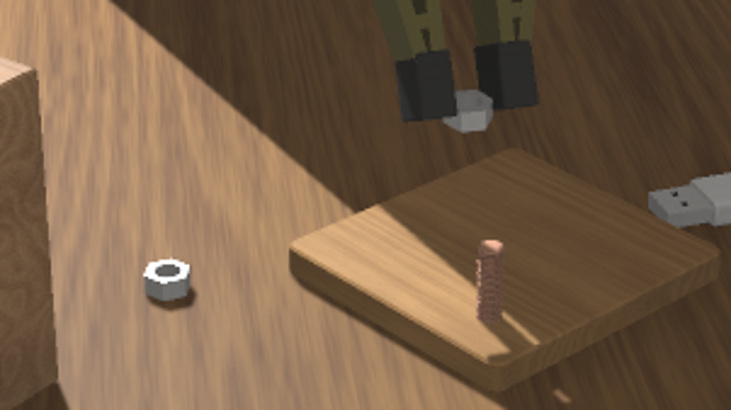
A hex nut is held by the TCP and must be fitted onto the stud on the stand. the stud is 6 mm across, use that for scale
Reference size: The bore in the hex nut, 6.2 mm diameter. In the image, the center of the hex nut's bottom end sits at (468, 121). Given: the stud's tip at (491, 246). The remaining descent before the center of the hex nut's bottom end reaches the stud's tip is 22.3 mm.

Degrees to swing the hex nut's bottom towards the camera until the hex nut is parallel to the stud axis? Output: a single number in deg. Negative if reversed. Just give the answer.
3
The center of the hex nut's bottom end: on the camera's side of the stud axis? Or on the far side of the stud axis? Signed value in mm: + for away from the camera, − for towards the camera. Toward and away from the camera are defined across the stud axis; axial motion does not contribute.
16.4
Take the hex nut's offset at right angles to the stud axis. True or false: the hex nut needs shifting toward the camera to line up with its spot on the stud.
True
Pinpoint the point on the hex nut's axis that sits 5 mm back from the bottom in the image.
(468, 101)
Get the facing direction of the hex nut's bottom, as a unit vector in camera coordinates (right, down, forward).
[-0.04, 0.86, 0.51]
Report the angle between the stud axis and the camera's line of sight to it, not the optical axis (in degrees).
60
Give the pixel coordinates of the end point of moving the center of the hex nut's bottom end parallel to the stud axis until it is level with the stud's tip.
(465, 209)
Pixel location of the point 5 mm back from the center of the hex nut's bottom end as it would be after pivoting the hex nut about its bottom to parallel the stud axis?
(468, 101)
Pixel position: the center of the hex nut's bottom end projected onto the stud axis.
(494, 156)
